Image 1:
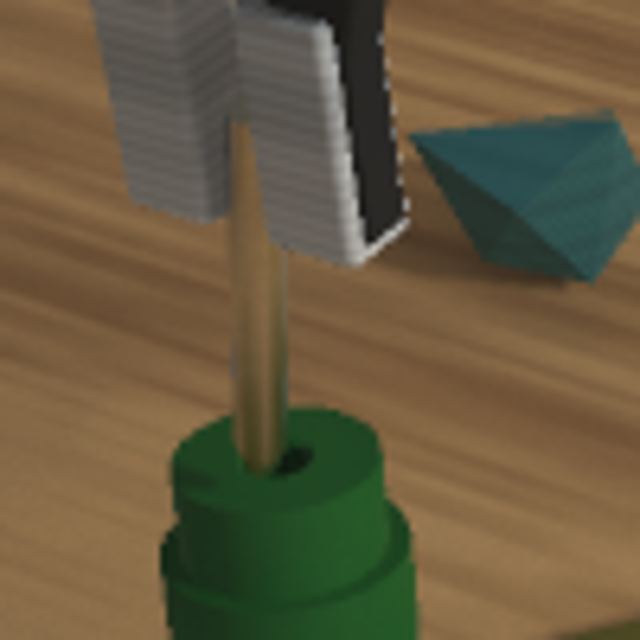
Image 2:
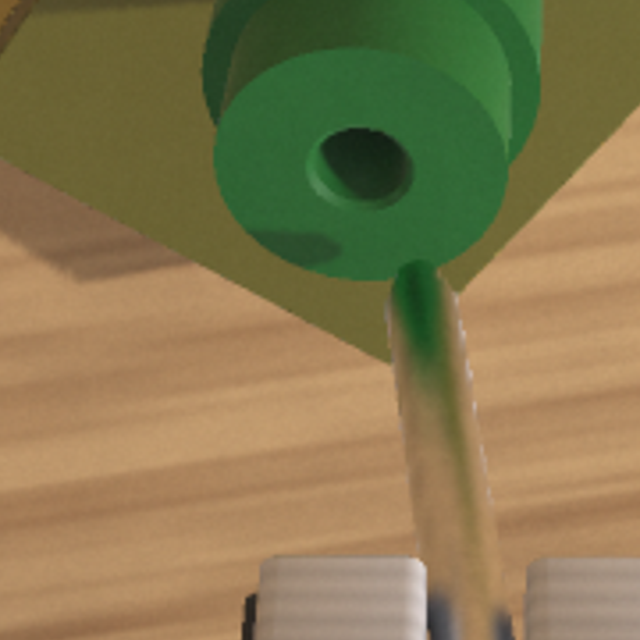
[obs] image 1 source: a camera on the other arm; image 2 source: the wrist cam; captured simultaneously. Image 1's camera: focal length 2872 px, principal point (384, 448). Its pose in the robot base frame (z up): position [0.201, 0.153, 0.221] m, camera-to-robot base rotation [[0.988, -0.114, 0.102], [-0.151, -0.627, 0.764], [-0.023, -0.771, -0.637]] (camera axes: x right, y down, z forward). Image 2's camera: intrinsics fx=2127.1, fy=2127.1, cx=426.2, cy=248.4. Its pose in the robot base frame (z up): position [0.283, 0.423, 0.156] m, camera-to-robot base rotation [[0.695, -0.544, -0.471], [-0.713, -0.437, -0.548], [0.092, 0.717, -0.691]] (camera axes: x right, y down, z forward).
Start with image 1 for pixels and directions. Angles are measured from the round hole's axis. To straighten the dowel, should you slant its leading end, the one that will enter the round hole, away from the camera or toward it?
toward
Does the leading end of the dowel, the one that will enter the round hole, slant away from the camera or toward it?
away
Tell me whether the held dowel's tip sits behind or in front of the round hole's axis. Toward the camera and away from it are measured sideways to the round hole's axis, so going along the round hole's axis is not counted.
in front
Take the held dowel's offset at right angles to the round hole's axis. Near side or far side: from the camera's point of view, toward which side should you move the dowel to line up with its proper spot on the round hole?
Far side
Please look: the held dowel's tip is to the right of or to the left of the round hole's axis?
left
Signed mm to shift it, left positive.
-1 mm
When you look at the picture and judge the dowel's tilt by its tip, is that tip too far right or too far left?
The tip is too far left.
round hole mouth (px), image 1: (275, 457)
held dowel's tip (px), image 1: (262, 466)
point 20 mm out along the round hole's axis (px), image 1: (253, 258)
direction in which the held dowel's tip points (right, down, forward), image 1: [-0.01, 0.78, 0.62]
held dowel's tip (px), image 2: (417, 275)
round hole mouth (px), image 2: (360, 169)
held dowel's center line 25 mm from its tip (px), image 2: (462, 578)
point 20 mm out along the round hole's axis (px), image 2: (333, 381)
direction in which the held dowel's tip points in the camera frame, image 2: [-0.11, -0.69, 0.71]
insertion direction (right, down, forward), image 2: [0.05, -0.65, 0.76]
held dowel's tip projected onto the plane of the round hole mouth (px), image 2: (419, 242)
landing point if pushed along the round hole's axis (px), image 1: (265, 498)
